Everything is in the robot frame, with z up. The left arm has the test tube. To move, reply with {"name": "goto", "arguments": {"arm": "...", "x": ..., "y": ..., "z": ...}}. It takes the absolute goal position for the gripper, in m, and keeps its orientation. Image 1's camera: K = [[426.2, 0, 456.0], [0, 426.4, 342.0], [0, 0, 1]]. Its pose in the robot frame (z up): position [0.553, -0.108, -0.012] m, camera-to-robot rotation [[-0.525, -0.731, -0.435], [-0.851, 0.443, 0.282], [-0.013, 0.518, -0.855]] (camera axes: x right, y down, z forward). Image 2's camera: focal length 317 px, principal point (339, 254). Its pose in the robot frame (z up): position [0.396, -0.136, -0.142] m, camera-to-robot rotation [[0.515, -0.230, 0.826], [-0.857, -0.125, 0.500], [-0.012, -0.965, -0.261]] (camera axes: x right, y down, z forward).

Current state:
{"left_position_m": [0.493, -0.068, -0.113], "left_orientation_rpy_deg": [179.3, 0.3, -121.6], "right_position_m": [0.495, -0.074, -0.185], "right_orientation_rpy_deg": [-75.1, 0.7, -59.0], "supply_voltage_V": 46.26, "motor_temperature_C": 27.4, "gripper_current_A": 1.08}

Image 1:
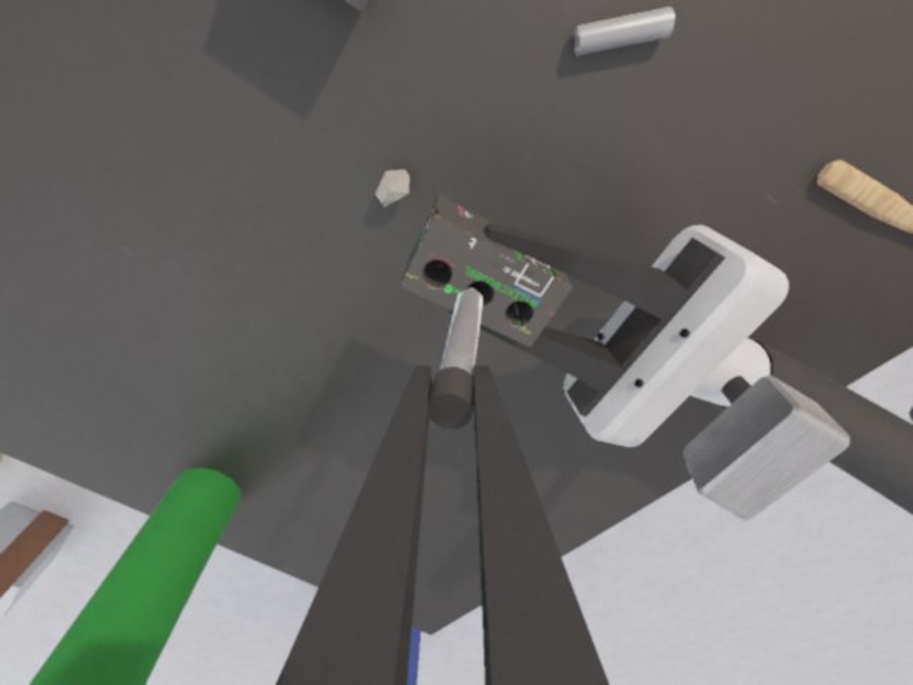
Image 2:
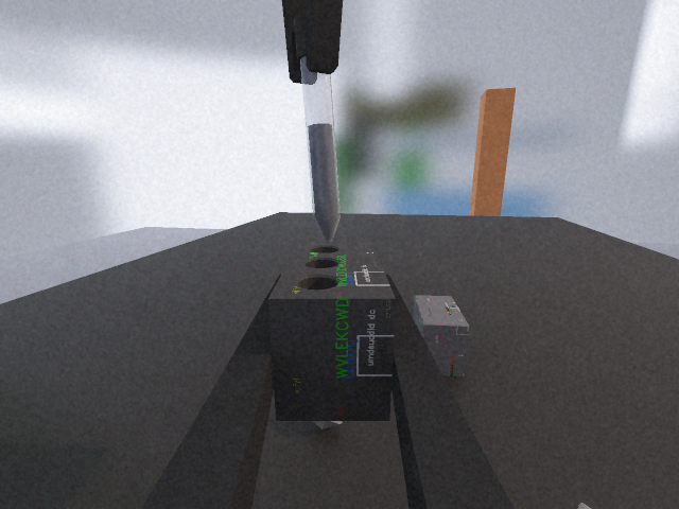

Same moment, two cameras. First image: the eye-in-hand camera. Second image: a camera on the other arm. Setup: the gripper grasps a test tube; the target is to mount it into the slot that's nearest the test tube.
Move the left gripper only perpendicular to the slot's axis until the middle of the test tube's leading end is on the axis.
{"name": "goto", "arguments": {"arm": "left", "x": 0.487, "y": -0.069, "z": -0.113}}
